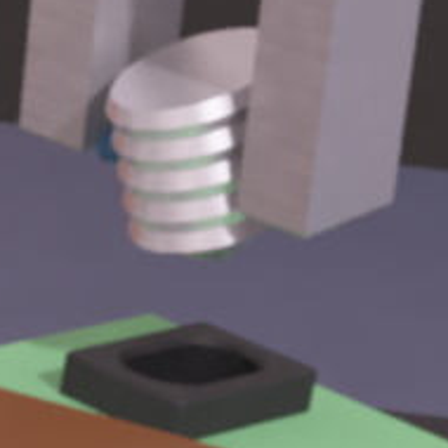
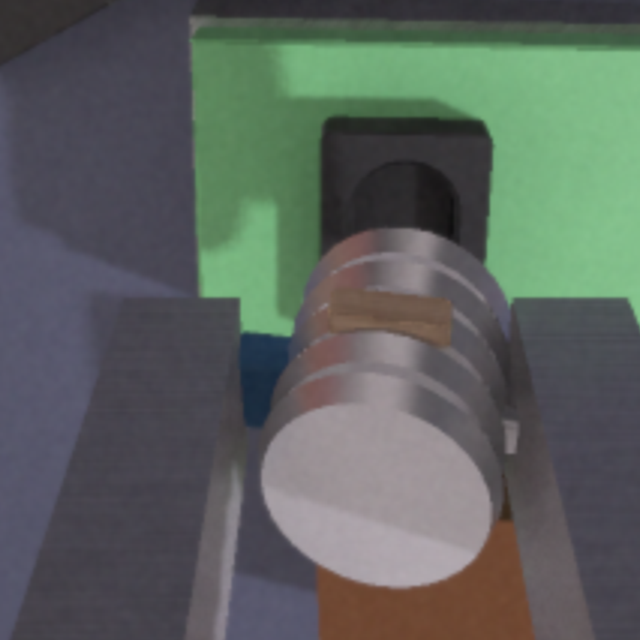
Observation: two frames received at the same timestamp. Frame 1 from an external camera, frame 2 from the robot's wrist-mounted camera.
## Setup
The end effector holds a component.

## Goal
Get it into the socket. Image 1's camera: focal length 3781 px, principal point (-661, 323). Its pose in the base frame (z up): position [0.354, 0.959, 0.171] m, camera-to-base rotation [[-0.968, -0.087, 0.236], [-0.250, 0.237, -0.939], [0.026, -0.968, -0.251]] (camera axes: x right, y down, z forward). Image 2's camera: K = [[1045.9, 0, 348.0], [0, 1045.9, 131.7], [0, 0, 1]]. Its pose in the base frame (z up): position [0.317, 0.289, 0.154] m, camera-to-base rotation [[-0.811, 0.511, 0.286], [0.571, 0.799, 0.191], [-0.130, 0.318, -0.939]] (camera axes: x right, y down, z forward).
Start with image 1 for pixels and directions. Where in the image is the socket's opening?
(192, 360)

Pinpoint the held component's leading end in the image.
(228, 239)

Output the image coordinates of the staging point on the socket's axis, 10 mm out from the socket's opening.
(204, 304)

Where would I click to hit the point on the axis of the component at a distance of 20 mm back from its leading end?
(209, 129)

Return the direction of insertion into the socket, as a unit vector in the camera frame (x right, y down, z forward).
[-0.11, 0.93, 0.35]

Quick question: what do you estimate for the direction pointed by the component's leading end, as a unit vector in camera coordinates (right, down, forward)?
[0.25, 0.89, 0.39]

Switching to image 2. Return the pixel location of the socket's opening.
(403, 249)

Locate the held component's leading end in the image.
(412, 297)

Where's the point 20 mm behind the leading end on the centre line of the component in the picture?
(389, 422)

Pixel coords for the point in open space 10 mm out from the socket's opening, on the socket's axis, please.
(406, 280)

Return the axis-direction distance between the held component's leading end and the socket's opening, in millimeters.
21.0

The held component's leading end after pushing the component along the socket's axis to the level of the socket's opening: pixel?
(404, 231)

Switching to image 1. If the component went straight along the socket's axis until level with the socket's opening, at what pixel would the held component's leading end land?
(204, 358)

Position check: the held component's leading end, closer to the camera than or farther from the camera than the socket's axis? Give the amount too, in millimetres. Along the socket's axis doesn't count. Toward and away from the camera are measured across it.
2.4 mm farther

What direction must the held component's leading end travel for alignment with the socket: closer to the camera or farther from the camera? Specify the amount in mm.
2.4 mm closer

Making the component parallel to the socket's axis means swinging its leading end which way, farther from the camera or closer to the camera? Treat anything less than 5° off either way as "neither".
Closer

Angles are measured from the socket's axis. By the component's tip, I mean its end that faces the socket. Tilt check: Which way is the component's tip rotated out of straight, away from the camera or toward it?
The tip is rotated 9.1° away from the camera.

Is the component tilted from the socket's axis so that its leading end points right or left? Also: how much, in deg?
18.9° right

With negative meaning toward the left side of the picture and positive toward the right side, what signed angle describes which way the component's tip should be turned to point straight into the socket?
-18.9°

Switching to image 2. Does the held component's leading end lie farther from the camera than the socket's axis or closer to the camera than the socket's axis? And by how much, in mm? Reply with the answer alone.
3.0 mm closer

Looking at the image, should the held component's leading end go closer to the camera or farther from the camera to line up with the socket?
Farther
